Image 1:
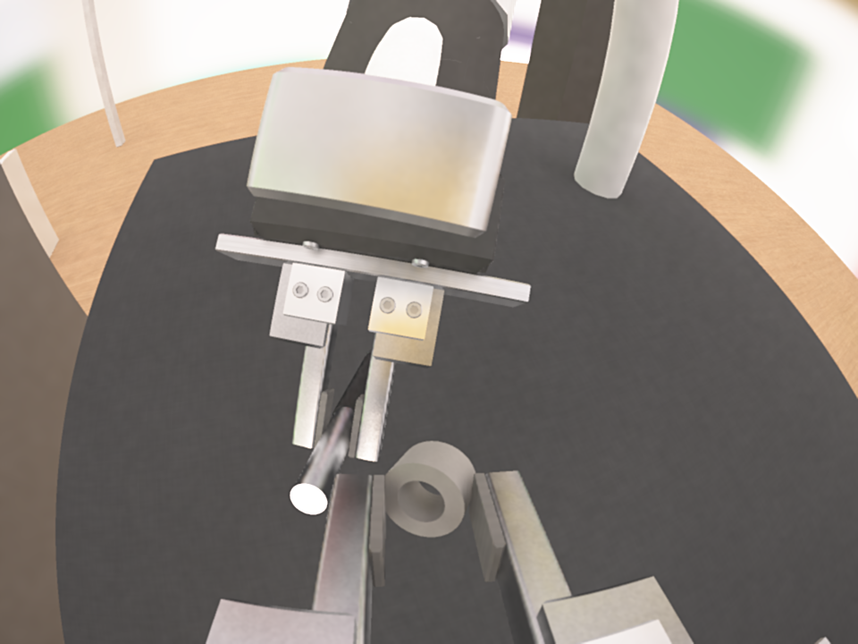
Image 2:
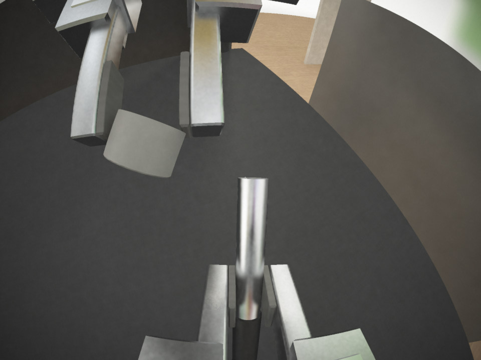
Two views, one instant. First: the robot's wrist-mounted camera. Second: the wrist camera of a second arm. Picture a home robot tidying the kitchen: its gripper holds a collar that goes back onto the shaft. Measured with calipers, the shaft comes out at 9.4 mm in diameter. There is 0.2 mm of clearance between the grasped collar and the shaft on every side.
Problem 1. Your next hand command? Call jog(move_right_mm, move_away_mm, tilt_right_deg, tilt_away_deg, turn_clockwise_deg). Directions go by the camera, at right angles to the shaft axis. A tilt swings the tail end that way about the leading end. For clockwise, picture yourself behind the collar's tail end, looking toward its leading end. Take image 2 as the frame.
jog(31.4, 11.9, -19, 4, 0)
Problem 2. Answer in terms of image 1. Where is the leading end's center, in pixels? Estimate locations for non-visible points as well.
[437, 476]
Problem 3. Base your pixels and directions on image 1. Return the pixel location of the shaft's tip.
[308, 499]
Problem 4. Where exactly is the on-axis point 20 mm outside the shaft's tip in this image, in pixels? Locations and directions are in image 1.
[284, 553]
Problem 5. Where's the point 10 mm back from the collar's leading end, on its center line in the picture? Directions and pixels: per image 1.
[422, 499]
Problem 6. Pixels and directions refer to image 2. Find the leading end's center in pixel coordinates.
[137, 165]
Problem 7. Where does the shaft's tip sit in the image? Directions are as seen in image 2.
[253, 178]
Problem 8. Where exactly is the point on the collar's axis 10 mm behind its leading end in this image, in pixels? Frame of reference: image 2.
[150, 125]
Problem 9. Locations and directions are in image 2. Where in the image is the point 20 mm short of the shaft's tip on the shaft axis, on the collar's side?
[255, 113]
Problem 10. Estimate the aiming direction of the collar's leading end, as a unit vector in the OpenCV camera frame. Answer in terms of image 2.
[-0.35, 0.93, 0.06]
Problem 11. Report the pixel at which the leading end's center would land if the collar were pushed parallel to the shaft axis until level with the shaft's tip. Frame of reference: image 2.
[136, 178]
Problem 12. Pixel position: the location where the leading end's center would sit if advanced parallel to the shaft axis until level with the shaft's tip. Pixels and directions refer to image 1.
[437, 468]
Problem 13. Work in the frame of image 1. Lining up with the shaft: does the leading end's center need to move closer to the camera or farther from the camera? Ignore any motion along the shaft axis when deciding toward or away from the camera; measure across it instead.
Farther
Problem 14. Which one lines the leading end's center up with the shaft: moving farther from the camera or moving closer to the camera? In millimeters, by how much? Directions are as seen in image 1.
Farther, 18.6 mm
